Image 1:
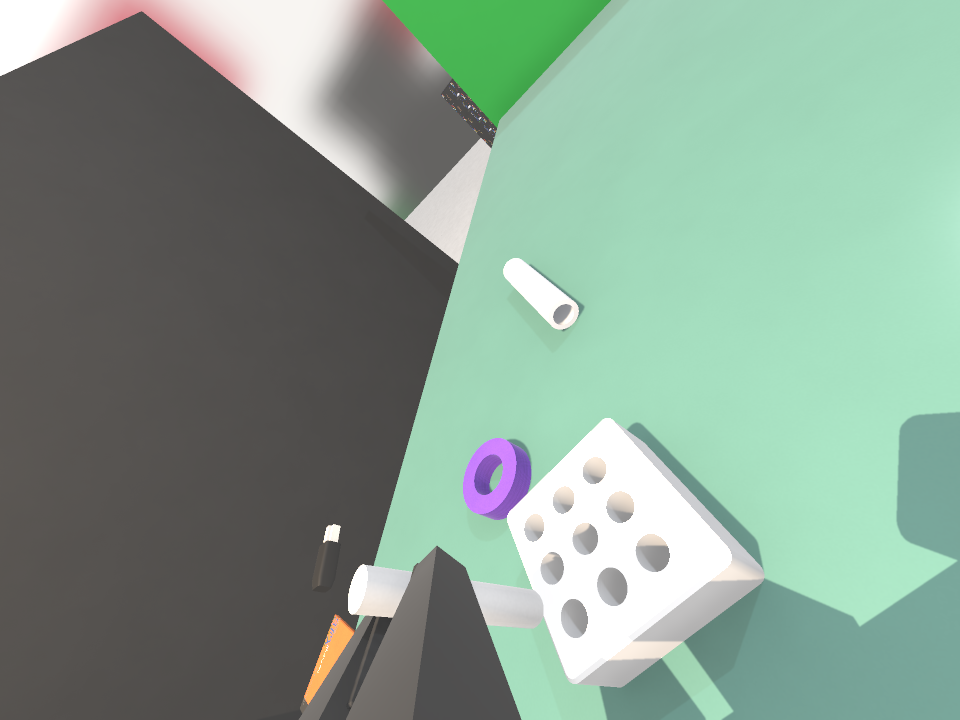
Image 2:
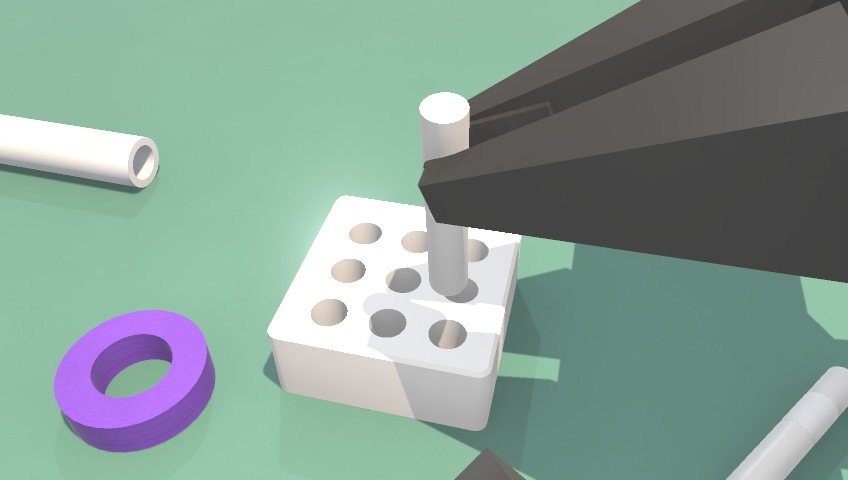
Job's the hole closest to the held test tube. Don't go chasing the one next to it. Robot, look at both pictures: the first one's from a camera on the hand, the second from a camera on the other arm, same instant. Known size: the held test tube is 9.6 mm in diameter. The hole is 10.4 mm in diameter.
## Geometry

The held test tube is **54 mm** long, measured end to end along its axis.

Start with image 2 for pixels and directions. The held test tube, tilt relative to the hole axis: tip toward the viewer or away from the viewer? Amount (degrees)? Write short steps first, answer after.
If it were straight, the held test tube would be seen about 44° from end-on
It's seen about 38° from end-on
Its rear end leans 44 - 38 = 6° toward the viewer, so its tip points away from the viewer
Final answer: 6° away

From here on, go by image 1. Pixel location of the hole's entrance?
(574, 617)

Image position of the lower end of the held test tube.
(533, 608)

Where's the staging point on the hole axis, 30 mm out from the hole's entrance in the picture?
(509, 603)

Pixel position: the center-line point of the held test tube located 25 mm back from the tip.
(463, 600)

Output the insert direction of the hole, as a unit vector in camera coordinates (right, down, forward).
[0.73, 0.48, 0.49]

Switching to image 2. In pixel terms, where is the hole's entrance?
(447, 333)

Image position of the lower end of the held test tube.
(448, 282)

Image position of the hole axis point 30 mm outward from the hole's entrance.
(449, 253)

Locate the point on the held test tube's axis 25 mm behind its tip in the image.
(446, 213)

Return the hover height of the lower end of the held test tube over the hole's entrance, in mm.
19.9

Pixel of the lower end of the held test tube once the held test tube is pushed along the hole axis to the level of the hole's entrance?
(447, 333)

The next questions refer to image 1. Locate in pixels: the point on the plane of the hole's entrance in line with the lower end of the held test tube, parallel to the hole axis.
(574, 617)
